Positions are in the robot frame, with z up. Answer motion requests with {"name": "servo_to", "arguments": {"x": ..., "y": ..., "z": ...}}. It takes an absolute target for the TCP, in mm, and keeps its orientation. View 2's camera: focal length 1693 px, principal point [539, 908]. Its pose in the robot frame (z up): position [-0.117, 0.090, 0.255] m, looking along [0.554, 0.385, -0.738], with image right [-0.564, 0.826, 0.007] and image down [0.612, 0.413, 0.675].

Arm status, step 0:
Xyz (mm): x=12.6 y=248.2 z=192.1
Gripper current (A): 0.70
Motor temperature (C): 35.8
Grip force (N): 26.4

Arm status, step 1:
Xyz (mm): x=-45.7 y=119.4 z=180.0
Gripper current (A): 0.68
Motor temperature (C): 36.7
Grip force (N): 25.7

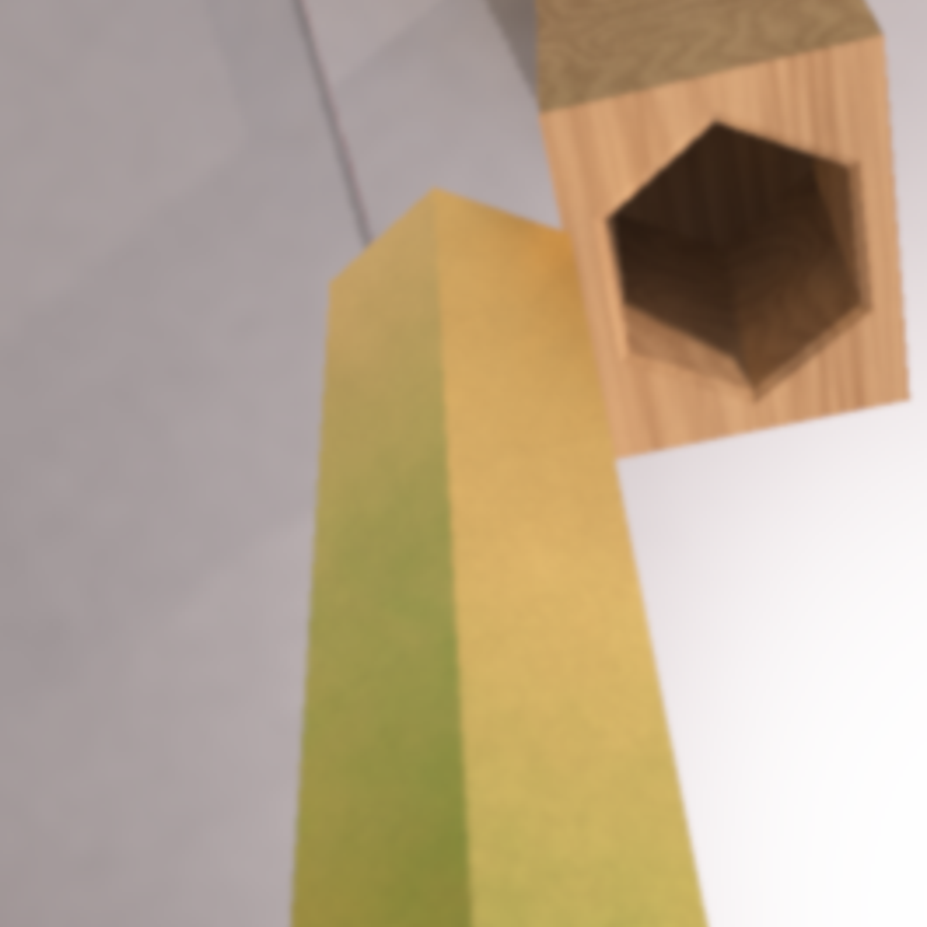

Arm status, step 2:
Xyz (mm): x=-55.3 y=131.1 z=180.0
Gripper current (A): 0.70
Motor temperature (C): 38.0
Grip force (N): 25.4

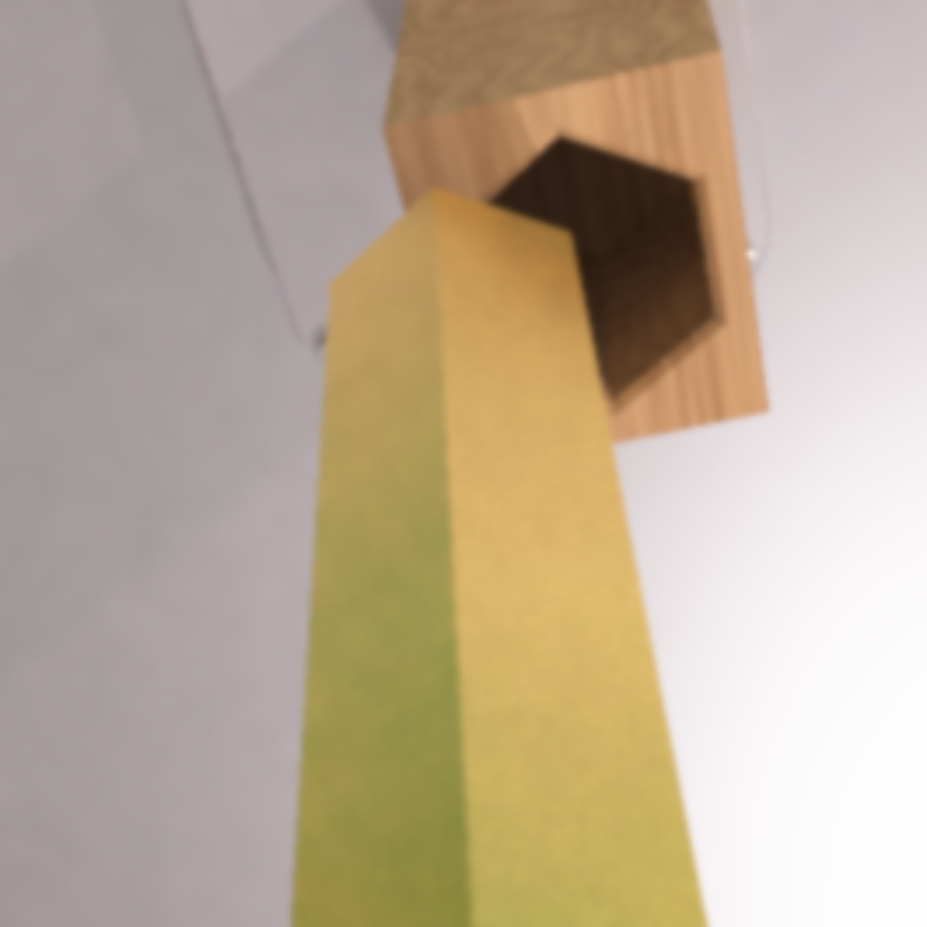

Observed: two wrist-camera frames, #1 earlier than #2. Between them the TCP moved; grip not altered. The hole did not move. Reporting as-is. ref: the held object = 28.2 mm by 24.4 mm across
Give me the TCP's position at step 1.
x=-45.7 y=119.4 z=180.0
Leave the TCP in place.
{"name": "servo_to", "arguments": {"x": -55.3, "y": 131.1, "z": 180.0}}
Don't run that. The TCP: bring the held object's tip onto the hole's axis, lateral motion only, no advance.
{"name": "servo_to", "arguments": {"x": -65.0, "y": 139.9, "z": 180.0}}
